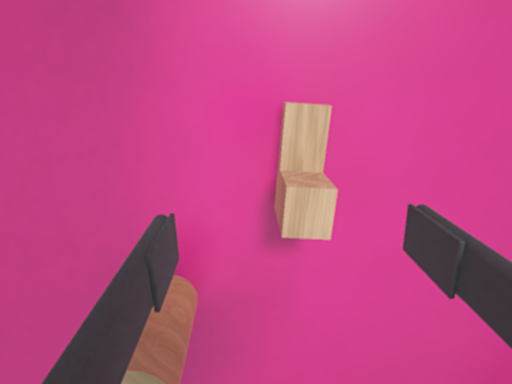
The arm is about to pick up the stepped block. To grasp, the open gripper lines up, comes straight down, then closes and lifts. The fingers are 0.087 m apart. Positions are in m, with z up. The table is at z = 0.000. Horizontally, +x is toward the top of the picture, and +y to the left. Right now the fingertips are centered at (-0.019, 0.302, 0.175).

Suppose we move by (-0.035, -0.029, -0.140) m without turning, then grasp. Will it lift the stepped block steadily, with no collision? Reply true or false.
true

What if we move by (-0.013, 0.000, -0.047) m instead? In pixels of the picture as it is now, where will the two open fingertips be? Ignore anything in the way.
(196, 220) and (360, 214)

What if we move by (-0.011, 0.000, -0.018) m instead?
(187, 240) and (382, 232)

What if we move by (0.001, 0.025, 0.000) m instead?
(110, 234) and (340, 224)

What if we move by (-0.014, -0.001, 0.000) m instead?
(181, 269) and (401, 259)
